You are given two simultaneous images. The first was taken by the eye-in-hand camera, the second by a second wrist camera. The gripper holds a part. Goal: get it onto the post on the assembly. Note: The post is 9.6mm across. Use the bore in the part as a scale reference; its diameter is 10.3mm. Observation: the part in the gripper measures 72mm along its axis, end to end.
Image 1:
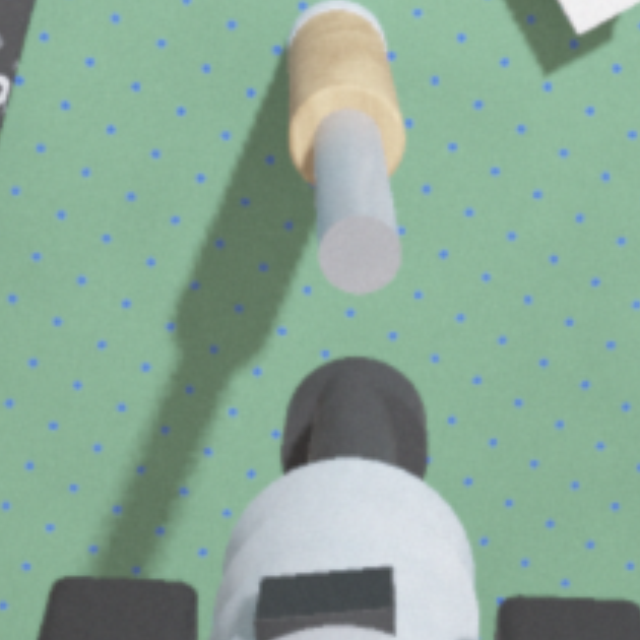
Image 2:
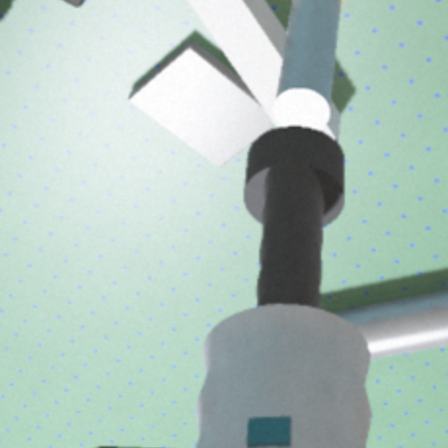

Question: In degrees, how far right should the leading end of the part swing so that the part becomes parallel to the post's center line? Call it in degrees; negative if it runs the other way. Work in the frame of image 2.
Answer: 4
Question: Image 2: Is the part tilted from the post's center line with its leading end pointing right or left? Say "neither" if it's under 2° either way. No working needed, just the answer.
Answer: Left
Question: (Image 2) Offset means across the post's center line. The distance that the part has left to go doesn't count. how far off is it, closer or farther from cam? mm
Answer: closer, 9.7 mm
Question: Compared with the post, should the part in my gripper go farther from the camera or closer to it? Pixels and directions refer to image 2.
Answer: It should go farther from the camera.
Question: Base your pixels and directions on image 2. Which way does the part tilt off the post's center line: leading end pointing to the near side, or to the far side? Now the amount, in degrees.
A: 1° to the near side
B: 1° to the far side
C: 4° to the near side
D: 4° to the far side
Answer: C
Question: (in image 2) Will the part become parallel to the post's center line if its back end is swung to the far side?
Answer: No
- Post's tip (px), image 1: (360, 254)
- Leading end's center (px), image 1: (356, 423)
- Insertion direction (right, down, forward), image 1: [-0.07, -0.20, 0.98]
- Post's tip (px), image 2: (301, 111)
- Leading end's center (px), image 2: (296, 159)
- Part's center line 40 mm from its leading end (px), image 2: (284, 392)
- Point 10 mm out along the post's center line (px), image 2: (295, 149)
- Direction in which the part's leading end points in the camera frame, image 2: [0.02, -0.65, 0.76]
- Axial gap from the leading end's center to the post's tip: 23.4 mm
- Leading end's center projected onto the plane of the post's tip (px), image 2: (309, 66)
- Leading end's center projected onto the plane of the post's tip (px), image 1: (348, 333)
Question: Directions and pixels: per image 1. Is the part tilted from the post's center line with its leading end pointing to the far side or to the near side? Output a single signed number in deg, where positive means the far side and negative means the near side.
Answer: 5
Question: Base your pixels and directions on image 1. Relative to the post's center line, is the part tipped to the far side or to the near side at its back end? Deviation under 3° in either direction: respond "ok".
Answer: Near side
